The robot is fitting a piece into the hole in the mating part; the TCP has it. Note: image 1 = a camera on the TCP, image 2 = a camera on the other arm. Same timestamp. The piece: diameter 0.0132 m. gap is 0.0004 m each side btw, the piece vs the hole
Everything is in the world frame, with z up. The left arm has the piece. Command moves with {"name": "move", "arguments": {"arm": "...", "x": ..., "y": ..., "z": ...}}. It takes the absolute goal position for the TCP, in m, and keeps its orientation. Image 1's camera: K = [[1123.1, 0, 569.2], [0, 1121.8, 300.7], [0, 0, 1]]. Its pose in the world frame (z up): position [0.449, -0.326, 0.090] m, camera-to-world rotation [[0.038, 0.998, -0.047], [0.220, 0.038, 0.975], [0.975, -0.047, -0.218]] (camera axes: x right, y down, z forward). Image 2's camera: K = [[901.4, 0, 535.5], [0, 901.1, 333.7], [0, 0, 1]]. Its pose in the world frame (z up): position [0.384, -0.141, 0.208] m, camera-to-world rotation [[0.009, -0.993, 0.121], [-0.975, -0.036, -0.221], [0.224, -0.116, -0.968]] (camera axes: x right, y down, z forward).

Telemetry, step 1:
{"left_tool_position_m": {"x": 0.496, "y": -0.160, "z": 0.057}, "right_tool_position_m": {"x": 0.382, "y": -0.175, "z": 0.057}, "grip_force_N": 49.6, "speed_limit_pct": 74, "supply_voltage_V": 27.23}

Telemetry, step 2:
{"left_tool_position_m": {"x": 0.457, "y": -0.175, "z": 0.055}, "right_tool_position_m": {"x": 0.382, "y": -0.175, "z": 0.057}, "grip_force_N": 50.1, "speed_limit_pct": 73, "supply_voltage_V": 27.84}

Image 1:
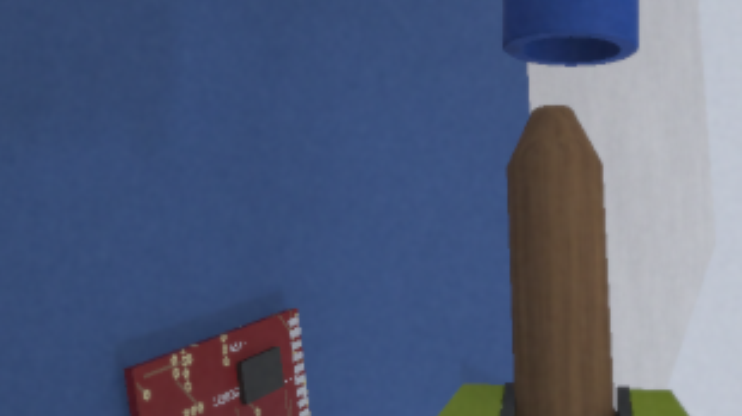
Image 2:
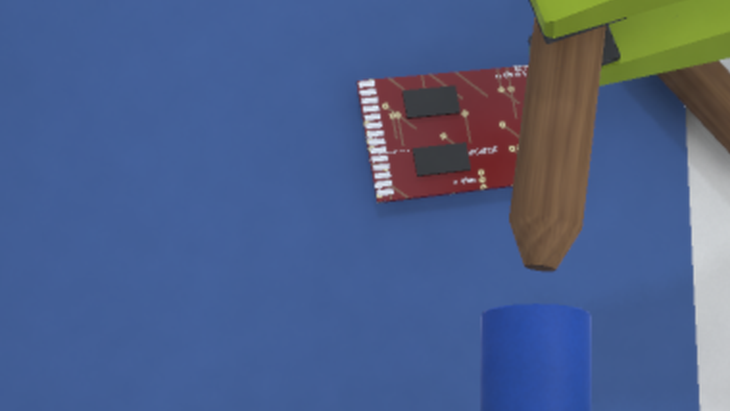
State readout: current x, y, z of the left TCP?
{"x": 0.457, "y": -0.175, "z": 0.055}
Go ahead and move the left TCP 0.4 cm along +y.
{"name": "move", "arguments": {"arm": "left", "x": 0.457, "y": -0.171, "z": 0.055}}
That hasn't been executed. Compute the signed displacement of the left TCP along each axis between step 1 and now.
{"x": -0.039, "y": -0.015, "z": -0.002}
